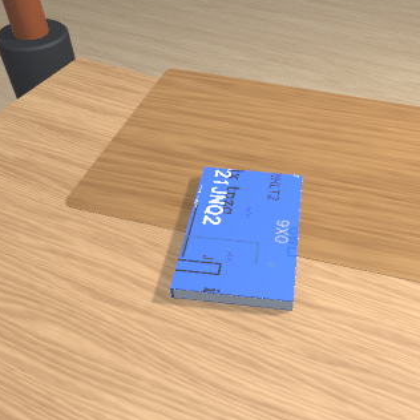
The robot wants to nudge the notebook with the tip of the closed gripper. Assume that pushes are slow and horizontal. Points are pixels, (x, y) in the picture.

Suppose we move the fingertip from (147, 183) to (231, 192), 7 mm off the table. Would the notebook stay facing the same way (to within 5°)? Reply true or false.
false
